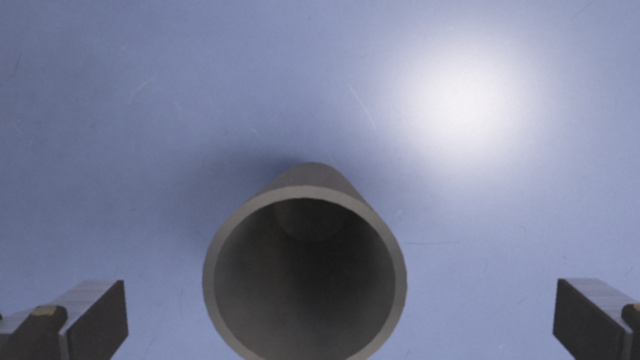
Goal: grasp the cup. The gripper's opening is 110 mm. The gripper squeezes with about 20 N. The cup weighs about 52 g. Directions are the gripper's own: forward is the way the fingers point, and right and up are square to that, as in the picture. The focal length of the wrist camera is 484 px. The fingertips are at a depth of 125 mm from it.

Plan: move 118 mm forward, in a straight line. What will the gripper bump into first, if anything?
The cup

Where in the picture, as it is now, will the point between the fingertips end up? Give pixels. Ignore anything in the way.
(331, 198)

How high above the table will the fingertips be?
-1 mm
